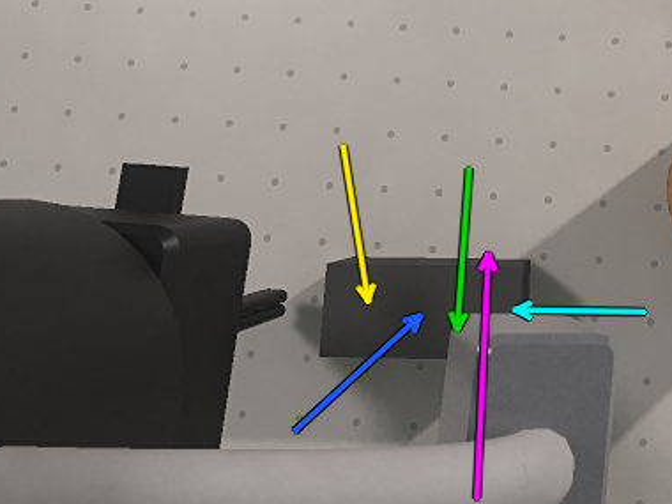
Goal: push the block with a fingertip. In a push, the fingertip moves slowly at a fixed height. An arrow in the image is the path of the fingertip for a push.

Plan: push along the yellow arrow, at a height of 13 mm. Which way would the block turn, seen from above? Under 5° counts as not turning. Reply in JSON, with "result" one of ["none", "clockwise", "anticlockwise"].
{"result": "anticlockwise"}
